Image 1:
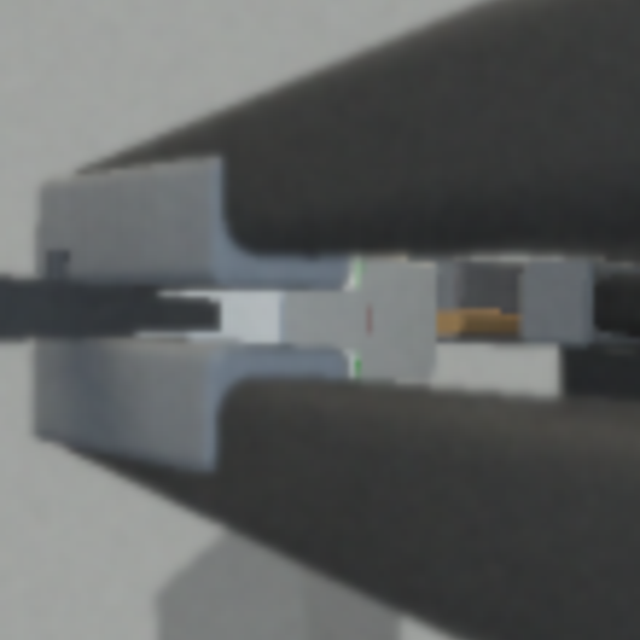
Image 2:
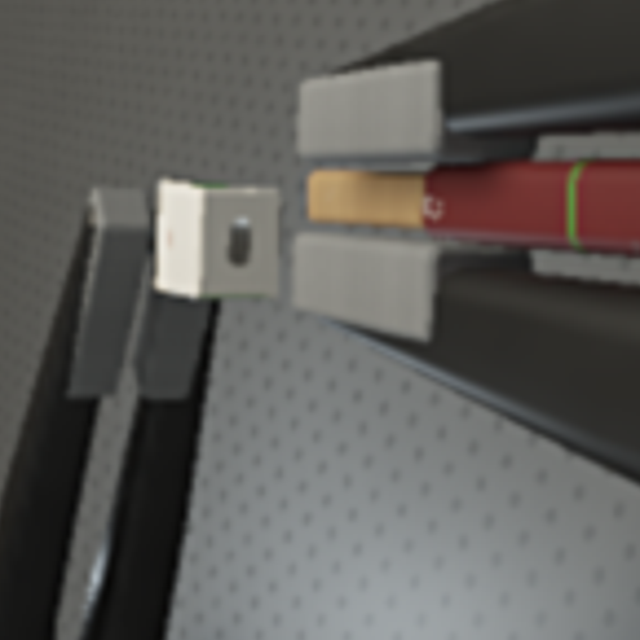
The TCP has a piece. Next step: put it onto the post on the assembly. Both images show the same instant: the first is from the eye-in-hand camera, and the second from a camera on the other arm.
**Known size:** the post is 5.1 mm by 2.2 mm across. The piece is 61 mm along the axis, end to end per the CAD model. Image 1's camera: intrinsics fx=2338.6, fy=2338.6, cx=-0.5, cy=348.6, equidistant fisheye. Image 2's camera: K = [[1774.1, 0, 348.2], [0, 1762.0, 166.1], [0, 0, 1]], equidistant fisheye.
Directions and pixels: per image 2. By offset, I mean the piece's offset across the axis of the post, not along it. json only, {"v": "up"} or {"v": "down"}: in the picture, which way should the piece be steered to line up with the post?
{"v": "up"}
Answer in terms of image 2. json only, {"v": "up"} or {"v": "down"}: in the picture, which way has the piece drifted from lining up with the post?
{"v": "down"}
